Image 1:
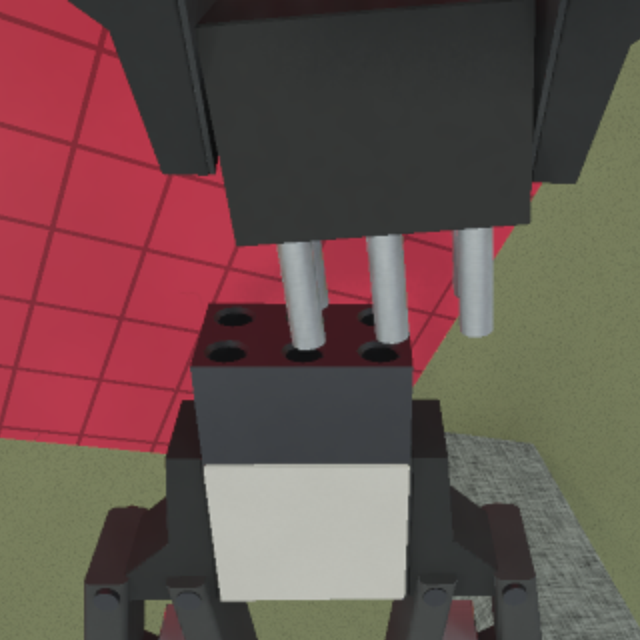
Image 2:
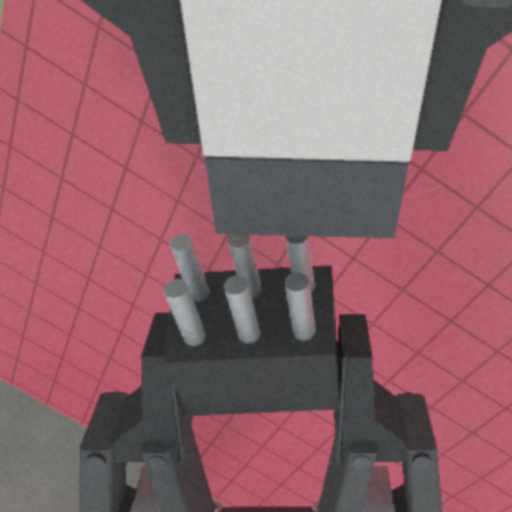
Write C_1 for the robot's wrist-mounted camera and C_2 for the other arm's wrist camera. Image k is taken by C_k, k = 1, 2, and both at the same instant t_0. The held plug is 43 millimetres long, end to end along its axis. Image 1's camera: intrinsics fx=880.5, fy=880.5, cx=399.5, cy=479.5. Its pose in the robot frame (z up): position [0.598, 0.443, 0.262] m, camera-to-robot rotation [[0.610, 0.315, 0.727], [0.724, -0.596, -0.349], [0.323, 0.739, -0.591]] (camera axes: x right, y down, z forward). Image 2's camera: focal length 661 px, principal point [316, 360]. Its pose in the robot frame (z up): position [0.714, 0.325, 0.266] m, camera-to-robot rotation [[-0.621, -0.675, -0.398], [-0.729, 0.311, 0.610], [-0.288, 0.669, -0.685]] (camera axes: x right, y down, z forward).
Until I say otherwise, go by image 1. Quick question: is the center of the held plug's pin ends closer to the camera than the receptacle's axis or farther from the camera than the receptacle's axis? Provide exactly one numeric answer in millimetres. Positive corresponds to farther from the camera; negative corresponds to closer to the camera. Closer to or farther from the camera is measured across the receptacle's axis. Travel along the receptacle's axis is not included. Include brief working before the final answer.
Image 1: leading end at [391, 316], receptacle at [305, 333]
Image 2: leading end at [237, 261], receptacle at [306, 194]
Let g be the gap along the axis, d the offset away from image 1's camera, and s the offset to the right in image 1
s ≈ 13.4 mm
In image 1 it looks 2.2 mm out along the axis: 0.89 g + 0.46 d - 0.02 s = 2.2
In image 2 it looks 13.4 mm out along the axis: 0.71 g - 0.7 d - 0.01 s = 13.4
Solving: g = 8.4 mm, d = -10.8 mm
So: -10.8
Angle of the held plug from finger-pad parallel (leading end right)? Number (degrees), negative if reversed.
6
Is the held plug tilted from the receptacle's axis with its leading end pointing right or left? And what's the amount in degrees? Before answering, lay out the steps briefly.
Leading end at [391, 316]
30 mm back along its center line: [373, 103]
If it were straight, that would be at [396, 102]
The difference has a component of 22.7 px left
At about 7.82 px/mm, that's 22.7 / 7.82 = 2.9 mm
Its back end leans asin(2.9 / 30) = 6° that way, so its leading end points right
So: right, 6 degrees
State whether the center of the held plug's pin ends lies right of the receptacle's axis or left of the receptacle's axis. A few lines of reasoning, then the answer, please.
Leading end at [391, 316], receptacle at [305, 333]
Gap along the axis ≈ 8.3 mm
Pushed straight in, it lands at [390, 365]
Its miss has a component of 85.0 px right
Scale that way ≈ 6.32 px/mm
Offset = 85.0 / 6.32 = 13.4 mm
So: right
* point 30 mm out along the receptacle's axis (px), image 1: [297, 143]
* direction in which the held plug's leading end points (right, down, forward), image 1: [0.07, 0.79, 0.60]
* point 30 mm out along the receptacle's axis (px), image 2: [304, 287]
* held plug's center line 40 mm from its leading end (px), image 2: [264, 364]
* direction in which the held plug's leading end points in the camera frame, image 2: [-0.07, -0.52, -0.85]
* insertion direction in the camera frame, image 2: [0.03, -0.52, -0.85]
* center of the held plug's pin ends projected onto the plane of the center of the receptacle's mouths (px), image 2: [234, 232]
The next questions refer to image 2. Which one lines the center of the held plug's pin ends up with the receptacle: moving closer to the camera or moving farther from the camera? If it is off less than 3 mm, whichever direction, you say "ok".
farther
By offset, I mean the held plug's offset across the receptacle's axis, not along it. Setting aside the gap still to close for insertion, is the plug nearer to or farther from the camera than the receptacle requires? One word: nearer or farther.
nearer
